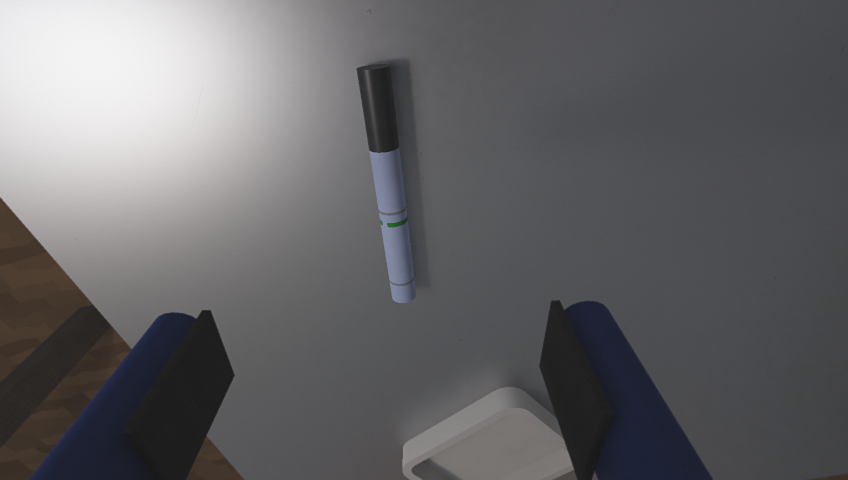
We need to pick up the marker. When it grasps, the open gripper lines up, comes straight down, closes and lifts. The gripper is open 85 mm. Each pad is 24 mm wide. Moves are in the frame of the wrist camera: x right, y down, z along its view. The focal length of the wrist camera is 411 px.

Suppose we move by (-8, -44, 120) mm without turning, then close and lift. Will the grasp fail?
Yes.

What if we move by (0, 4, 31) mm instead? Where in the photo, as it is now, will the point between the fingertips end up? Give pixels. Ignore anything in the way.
(393, 328)

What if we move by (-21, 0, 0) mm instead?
(307, 338)

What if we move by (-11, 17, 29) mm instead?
(359, 368)

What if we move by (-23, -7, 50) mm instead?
(336, 288)
